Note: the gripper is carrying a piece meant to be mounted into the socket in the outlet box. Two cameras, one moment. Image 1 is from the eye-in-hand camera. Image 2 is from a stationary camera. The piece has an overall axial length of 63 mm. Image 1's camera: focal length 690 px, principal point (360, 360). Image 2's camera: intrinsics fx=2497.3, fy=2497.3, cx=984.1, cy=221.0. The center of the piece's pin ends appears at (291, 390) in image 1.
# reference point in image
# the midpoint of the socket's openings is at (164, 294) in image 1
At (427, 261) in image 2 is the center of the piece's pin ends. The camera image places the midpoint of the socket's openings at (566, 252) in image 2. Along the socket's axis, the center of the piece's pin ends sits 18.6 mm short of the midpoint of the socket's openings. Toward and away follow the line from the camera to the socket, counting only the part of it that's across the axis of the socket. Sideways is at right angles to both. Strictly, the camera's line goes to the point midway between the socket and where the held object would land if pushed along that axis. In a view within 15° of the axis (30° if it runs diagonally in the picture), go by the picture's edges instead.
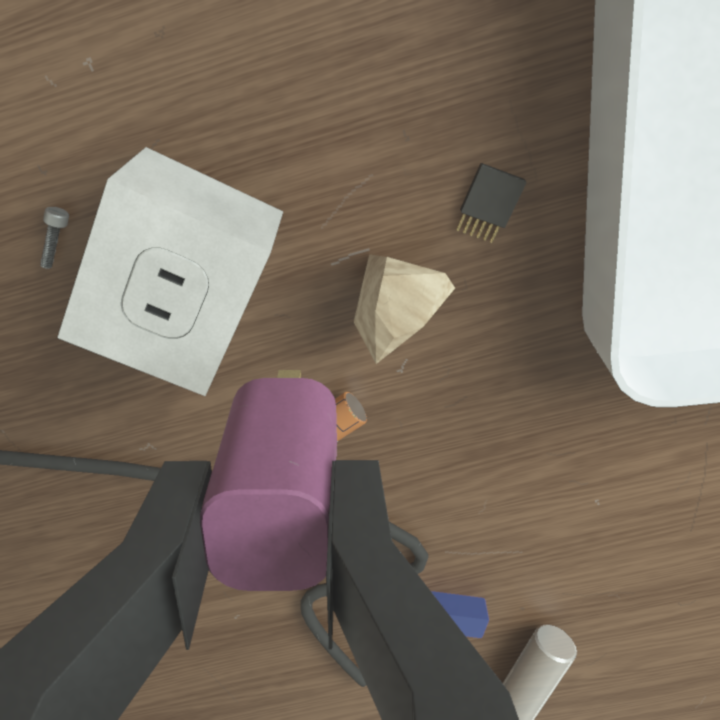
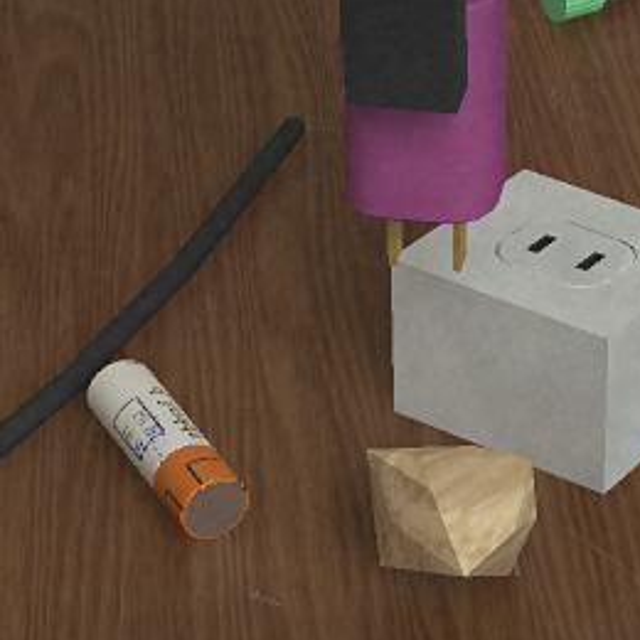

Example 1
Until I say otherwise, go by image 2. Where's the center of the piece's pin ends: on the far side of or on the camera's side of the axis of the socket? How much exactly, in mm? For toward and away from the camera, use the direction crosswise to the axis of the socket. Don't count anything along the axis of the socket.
34.5 mm to the camera's side

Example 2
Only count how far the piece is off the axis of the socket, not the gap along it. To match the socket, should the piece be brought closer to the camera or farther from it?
Farther

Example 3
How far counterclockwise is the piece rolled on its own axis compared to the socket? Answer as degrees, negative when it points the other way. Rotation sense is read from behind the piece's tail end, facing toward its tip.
+27

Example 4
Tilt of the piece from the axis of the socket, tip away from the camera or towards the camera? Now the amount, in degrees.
0°

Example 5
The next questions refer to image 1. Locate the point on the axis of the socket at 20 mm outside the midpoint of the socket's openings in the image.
(146, 324)

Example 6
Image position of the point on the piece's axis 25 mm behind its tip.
(283, 440)

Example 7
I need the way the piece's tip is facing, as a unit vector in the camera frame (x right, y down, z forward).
[0.00, -0.49, 0.87]

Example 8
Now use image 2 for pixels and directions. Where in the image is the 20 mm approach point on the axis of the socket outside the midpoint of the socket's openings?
(567, 171)

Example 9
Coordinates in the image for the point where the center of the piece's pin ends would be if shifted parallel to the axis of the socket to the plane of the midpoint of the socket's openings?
(428, 340)

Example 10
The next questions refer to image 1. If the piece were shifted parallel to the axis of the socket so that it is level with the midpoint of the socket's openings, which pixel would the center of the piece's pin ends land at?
(296, 359)
